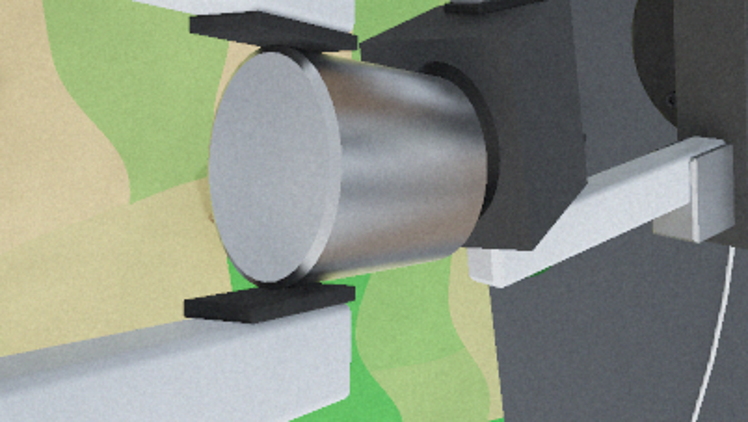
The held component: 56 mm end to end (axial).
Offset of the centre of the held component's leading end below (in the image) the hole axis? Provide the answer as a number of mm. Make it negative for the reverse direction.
-2.8

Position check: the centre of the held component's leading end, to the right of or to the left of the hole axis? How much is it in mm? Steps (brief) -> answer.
Leading end at (433, 168), hole at (444, 146)
Gap along the axis ≈ 19.3 mm
Pushed straight in, it lands at (471, 137)
Its miss has a component of 26.7 px right
Scale that way ≈ 4.62 px/mm
Offset = 26.7 / 4.62 = 5.8 mm
=> Right, 5.8 mm

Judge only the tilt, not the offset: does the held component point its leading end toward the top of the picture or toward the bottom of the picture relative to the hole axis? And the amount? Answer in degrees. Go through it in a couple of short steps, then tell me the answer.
Leading end at (433, 168)
50 mm back along its center line: (291, 166)
If it were straight, that would be at (296, 278)
The difference has a component of 101.9 px toward the top of the picture
At about 6.32 px/mm, that's 101.9 / 6.32 = 16.1 mm
Its rear end leans asin(16.1 / 50) = 19° that way, so its leading end points toward the bottom of the picture
=> Down, 19°

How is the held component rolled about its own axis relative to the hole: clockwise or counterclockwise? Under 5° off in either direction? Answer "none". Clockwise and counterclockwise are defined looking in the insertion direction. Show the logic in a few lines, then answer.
Across its leading end, its midline runs from (432, 252) to (433, 84)
Matched to the hole, that would run from (432, 252) to (433, 84)
So it's rolled about 0°
=> none

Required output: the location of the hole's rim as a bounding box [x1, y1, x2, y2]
[391, 62, 499, 226]

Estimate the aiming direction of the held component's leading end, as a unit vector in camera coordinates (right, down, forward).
[0.48, 0.04, 0.88]

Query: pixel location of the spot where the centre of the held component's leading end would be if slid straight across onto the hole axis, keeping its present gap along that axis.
(404, 176)
